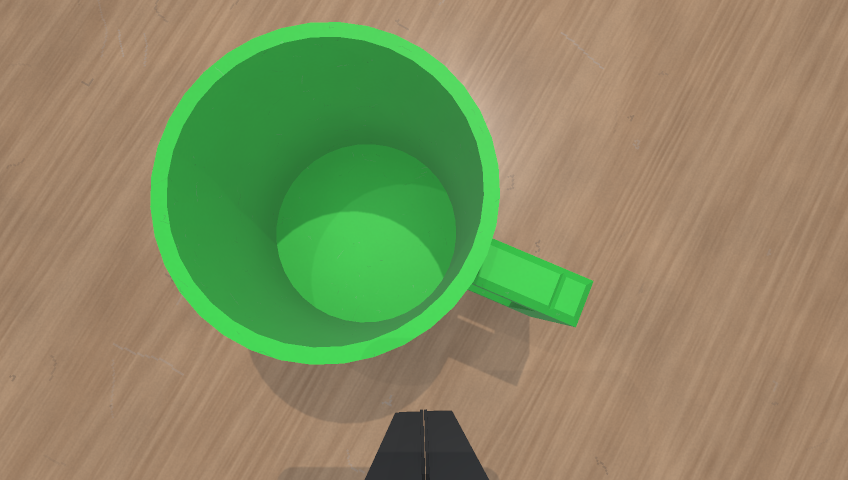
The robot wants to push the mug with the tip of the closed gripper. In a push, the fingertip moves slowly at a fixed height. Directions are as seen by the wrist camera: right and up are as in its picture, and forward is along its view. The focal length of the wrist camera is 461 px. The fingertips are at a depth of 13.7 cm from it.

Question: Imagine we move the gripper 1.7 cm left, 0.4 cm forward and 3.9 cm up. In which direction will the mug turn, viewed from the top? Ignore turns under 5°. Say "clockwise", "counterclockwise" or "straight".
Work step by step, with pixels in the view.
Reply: The push goes from (423, 419) to (369, 286).
In the view, it goes mostly up.
The center of mass is at (373, 226).
The push's line passes left of the center of mass.
Pushing up, left of the center of mass, turns it clockwise.
Answer: clockwise

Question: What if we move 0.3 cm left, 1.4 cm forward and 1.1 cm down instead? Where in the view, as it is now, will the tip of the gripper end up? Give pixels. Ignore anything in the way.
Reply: (416, 434)
